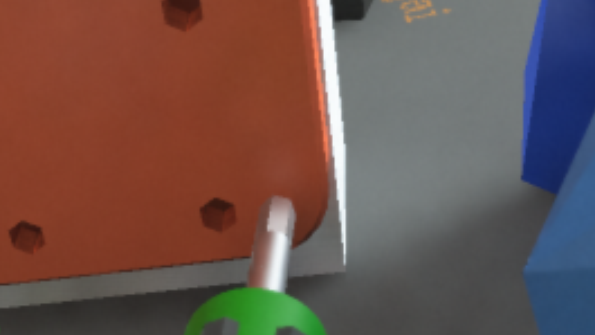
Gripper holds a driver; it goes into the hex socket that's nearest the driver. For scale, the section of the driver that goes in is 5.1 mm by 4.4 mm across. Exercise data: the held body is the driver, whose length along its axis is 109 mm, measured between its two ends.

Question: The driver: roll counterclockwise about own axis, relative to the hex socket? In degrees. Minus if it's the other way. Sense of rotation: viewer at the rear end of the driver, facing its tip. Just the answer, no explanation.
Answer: +8
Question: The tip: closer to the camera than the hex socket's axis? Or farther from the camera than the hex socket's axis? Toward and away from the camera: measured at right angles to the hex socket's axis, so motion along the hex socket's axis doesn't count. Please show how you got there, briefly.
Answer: Tip at x=277, y=209, hex socket at x=218, y=215
Gap along the axis ≈ 1.4 mm
Pushed straight in, it lands at x=278, y=204
Its miss has a component of 16.0 px closer to the camera
Scale that way ≈ 6.37 px/mm
Offset = 16.0 / 6.37 = 2.5 mm
=> closer
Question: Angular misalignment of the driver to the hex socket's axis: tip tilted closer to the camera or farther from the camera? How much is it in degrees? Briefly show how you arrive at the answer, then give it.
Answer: If it were straight, the driver would be seen about 29° from end-on
It's seen about 30° from end-on
Its rear end leans 30 - 29 = 1° farther from the camera, so its tip points closer to the camera
=> 1 degree closer
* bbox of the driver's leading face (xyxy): [260, 194, 295, 224]
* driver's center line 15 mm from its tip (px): x=268, y=267
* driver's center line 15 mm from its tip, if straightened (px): x=274, y=266
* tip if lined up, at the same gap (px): x=217, y=220
